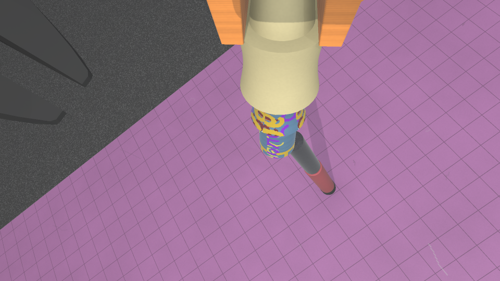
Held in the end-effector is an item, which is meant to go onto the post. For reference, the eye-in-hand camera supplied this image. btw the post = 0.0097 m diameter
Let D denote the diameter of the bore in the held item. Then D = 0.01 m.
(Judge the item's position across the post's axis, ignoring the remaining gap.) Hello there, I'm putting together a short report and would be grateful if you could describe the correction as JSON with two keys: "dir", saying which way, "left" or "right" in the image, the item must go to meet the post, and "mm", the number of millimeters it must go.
{"dir": "right", "mm": 4.7}
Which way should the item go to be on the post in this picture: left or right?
right
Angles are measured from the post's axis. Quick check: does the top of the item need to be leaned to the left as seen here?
Yes.
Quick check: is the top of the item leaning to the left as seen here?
No.
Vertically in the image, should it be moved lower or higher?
Higher
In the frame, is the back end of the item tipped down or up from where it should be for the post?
up
